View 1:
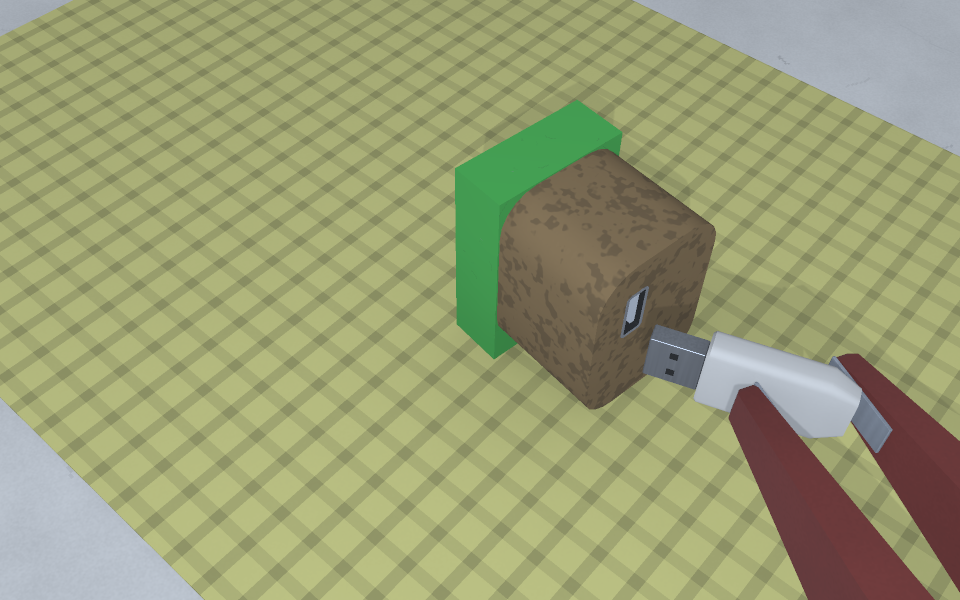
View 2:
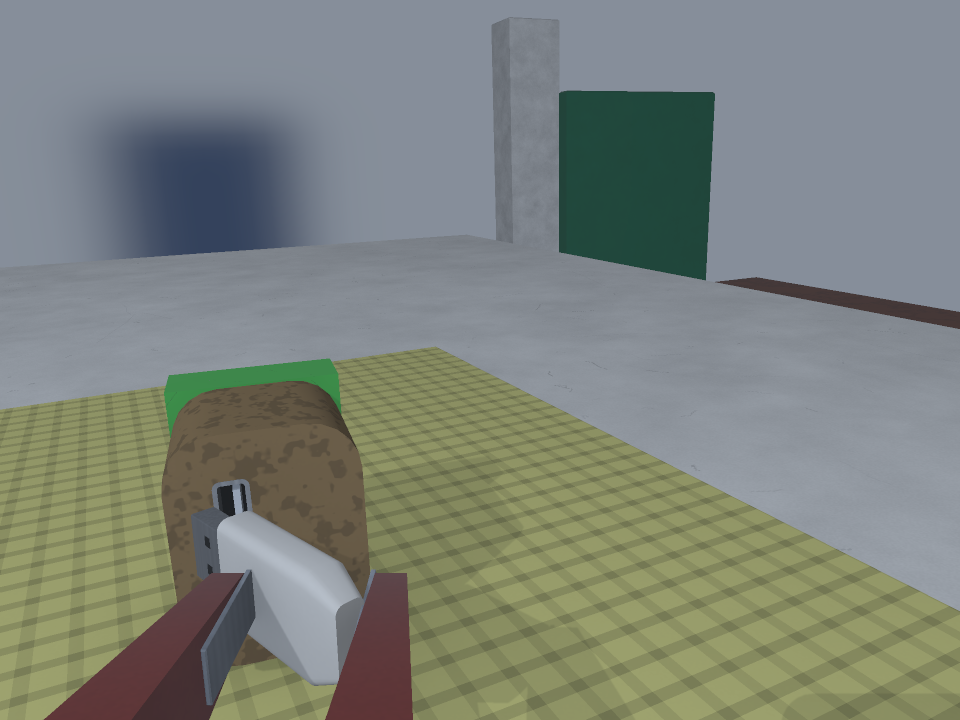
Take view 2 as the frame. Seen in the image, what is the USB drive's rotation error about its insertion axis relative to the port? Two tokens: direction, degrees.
clockwise 2
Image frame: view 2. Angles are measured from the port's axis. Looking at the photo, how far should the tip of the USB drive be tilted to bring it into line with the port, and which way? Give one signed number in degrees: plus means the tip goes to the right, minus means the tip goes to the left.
28°
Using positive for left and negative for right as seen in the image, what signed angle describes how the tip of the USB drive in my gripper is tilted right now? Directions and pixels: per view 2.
28°
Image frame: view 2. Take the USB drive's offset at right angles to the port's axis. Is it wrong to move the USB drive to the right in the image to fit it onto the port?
No
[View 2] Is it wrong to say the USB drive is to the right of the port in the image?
Yes
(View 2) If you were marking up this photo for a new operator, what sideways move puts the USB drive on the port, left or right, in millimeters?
Right, 4.9 mm
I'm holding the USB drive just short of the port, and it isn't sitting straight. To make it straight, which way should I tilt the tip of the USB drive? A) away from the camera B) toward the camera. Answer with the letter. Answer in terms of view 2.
B
